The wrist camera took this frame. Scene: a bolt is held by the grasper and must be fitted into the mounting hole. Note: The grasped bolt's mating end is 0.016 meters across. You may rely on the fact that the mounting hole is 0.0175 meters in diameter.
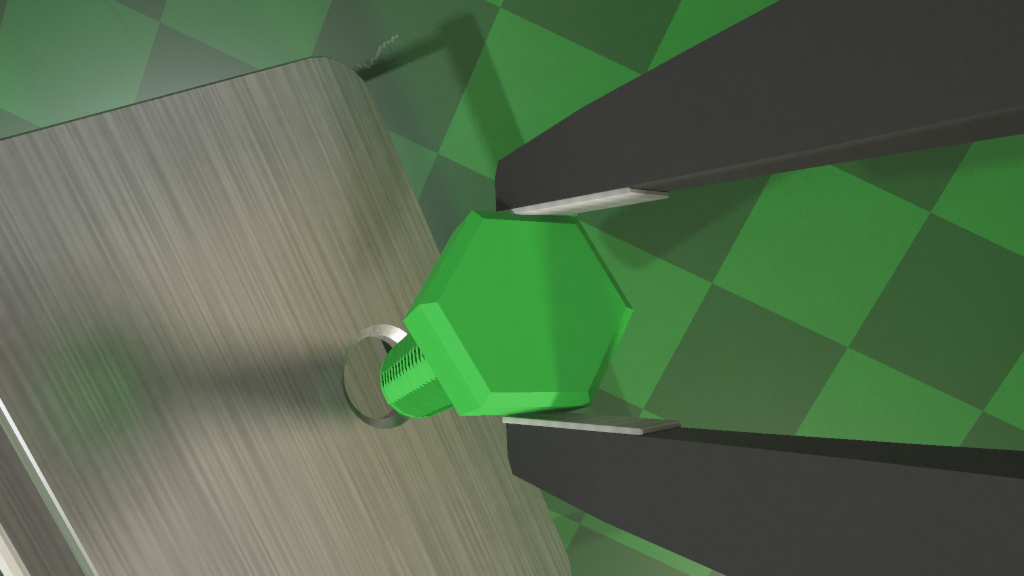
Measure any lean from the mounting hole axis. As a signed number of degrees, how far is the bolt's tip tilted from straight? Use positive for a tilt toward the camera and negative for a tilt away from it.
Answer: -26°
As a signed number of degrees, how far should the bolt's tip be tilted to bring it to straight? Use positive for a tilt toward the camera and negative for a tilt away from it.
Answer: +26°
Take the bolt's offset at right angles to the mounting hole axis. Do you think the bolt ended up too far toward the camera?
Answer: Yes
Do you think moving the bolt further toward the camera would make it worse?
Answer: Yes
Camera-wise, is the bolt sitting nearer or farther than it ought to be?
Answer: nearer
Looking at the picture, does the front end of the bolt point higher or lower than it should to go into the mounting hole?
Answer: lower
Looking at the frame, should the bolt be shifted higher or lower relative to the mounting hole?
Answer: Higher
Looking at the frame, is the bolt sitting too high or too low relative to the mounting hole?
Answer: Too low
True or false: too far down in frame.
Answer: True
